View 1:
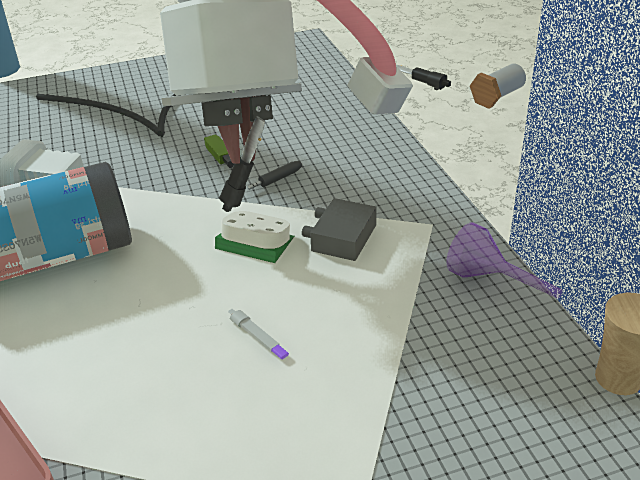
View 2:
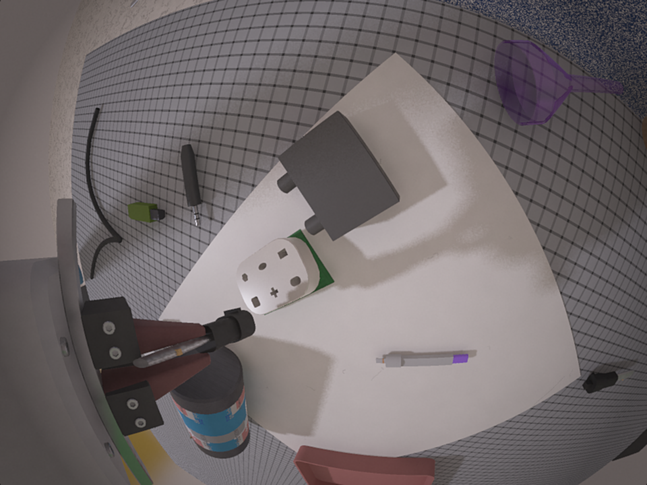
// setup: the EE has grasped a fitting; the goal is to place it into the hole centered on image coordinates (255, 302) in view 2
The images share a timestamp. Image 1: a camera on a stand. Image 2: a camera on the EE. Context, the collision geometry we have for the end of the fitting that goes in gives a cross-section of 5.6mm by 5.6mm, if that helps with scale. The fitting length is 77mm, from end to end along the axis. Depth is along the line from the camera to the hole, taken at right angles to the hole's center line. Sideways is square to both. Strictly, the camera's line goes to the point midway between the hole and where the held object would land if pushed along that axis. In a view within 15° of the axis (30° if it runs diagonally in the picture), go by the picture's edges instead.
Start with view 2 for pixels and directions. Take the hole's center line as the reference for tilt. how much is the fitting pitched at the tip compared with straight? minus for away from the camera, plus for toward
-20°

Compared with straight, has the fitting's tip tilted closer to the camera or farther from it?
Farther from the camera.

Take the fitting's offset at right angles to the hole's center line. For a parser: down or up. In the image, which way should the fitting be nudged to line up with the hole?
up

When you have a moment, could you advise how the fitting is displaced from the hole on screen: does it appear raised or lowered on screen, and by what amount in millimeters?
Lowered, 9 mm

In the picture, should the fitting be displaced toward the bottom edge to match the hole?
No
